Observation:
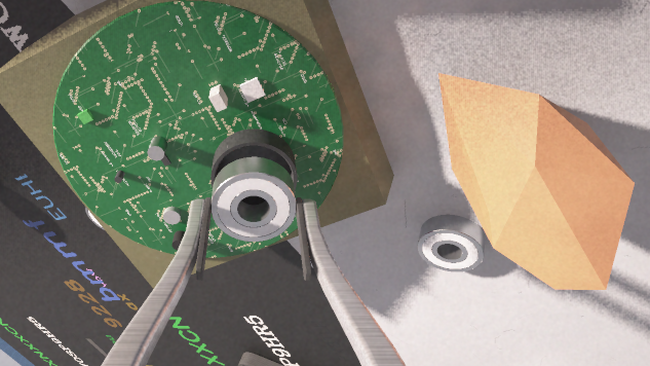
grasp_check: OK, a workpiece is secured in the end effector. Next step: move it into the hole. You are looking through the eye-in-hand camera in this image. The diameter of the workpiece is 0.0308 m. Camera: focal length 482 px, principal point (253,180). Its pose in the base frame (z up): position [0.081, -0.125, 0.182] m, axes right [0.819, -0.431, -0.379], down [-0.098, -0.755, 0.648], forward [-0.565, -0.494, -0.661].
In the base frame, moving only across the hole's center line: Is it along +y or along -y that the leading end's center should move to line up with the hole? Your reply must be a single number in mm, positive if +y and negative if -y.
-4.3
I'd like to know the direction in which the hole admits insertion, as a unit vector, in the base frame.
[-0.42, 0.00, -0.91]
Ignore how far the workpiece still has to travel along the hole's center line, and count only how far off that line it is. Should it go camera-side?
No.
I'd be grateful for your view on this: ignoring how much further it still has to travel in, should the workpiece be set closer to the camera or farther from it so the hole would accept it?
farther
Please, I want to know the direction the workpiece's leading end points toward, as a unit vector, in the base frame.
[-0.42, 0.00, -0.91]
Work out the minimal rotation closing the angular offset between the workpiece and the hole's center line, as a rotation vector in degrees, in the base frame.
[0, 0, 0]
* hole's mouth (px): (254,180)
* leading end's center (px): (253,192)
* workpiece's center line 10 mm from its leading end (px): (253,208)
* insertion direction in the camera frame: [0.00, -0.55, 0.84]
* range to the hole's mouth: 19.6 cm
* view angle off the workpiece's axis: 35°
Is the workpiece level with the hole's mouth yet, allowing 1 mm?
no
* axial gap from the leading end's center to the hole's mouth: 15.4 mm
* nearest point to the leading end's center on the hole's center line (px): (254,202)
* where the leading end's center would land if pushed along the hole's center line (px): (253,170)
